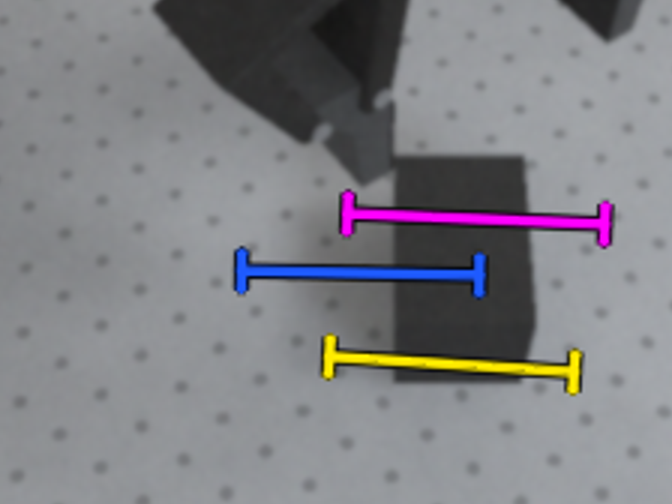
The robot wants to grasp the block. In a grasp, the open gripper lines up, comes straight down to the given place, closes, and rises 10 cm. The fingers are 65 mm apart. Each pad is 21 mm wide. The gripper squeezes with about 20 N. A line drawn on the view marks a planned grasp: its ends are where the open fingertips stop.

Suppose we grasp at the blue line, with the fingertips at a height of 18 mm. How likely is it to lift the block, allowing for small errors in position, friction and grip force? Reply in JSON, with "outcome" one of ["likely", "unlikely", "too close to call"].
{"outcome": "unlikely"}
